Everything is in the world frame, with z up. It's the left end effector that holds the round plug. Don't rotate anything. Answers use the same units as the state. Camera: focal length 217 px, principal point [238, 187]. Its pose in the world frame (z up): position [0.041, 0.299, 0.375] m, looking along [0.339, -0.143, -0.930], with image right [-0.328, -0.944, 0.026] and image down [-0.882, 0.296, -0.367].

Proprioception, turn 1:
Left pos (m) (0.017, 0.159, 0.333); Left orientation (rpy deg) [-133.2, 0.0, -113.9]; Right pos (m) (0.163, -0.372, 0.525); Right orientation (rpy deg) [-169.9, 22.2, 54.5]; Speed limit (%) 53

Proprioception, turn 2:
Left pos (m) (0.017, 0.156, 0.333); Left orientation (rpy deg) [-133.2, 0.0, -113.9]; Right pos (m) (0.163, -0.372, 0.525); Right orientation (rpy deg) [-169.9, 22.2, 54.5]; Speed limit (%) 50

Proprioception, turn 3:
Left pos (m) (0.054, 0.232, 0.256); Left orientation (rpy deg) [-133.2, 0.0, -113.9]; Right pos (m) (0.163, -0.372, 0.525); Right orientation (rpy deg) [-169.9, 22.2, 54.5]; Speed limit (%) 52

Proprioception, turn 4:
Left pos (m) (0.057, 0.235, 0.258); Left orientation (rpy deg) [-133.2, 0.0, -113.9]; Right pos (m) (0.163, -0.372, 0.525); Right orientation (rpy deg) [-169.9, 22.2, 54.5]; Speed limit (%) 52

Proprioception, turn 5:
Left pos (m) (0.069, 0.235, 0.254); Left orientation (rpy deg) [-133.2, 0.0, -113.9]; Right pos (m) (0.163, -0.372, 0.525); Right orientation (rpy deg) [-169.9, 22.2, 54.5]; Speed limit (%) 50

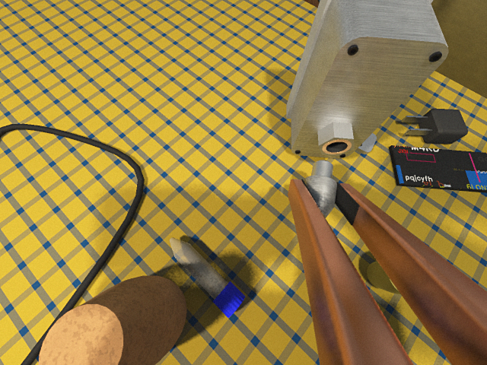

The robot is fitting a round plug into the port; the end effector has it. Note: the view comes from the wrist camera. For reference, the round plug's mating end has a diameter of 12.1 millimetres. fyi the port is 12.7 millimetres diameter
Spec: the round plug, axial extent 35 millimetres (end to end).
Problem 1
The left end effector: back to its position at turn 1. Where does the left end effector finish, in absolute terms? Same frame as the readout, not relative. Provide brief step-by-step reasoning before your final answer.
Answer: Now at (0.069, 0.235, 0.254)
Move by (-0.052, -0.076, 0.079)
x: 0.069 - 0.052 = 0.017
y: 0.235 - 0.076 = 0.159
z: 0.254 + 0.079 = 0.333
Answer: (0.017, 0.159, 0.333)
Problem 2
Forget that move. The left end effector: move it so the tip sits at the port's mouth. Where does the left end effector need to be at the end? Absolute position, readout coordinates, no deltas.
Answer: (0.076, 0.223, 0.257)
